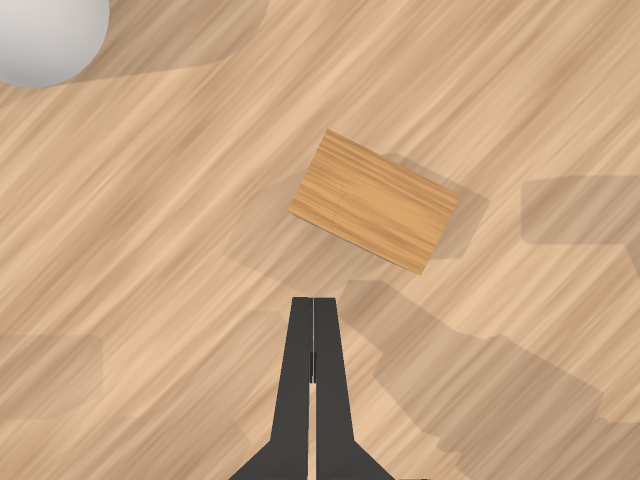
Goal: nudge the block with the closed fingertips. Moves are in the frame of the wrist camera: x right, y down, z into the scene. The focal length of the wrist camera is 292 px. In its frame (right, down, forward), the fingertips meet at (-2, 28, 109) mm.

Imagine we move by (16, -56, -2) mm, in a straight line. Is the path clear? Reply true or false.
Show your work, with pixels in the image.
Path of the gripper's tip: (313, 313) to (357, 162)
Height above the table: 25 mm to 25 mm
After 22 mm, a finger hits the block at (351, 240).
Answer: false

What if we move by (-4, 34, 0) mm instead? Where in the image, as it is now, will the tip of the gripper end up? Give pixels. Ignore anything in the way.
(302, 405)

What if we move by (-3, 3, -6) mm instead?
(305, 326)

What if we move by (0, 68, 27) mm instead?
(314, 445)

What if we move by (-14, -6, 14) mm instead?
(280, 291)

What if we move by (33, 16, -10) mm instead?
(411, 367)
